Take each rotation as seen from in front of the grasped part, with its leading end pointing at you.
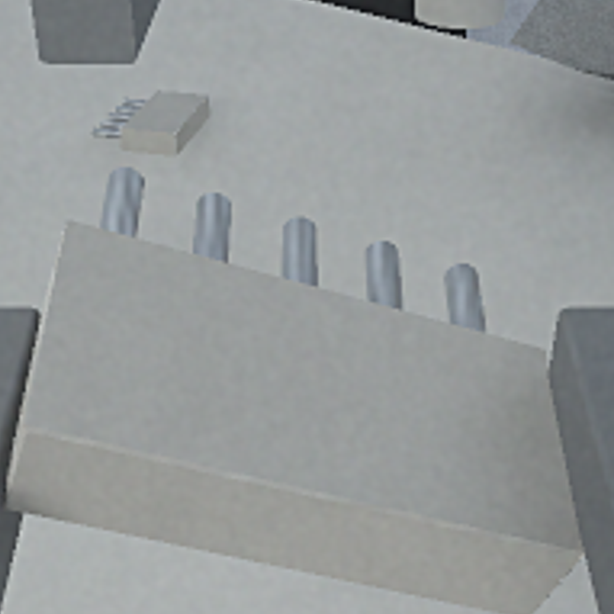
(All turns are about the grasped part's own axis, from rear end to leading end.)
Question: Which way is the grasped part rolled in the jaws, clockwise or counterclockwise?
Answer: Counterclockwise

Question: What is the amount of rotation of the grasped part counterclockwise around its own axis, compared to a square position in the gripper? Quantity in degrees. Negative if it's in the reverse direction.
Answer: 20
